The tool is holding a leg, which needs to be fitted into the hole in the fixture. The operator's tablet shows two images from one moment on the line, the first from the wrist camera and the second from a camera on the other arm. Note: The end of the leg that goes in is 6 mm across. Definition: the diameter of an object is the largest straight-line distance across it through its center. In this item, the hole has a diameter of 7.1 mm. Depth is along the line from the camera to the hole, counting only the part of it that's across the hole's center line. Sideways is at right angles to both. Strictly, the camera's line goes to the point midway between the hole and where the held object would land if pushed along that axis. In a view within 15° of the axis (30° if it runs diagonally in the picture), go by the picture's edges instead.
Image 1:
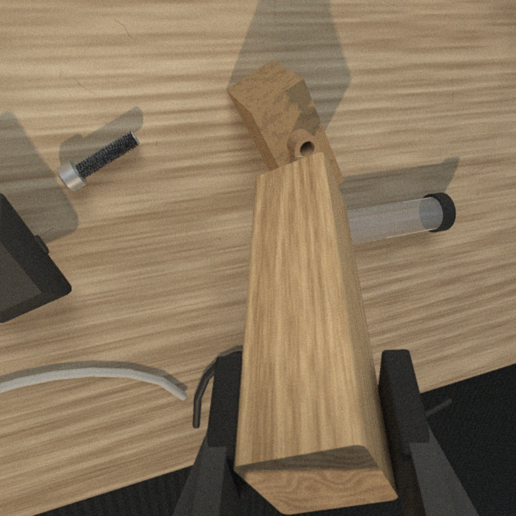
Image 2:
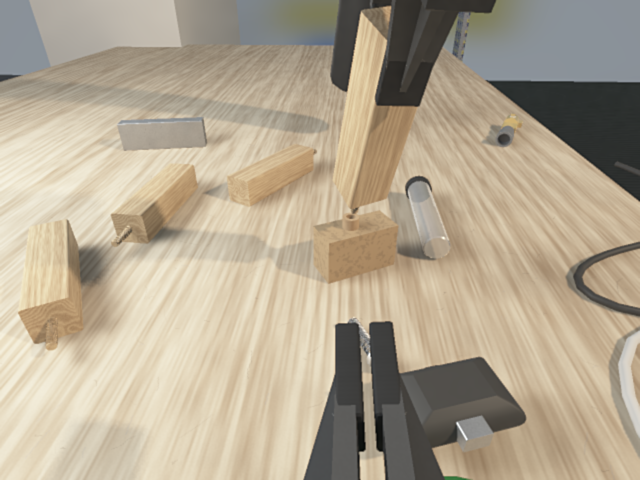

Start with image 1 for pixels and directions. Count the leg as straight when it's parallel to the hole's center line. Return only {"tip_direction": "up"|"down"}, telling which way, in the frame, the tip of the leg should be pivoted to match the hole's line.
{"tip_direction": "down"}

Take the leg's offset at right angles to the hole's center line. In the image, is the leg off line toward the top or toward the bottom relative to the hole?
Toward the bottom

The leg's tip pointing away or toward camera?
away

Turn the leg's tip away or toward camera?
toward

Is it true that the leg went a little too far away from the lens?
No

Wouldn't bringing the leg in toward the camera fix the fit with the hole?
No
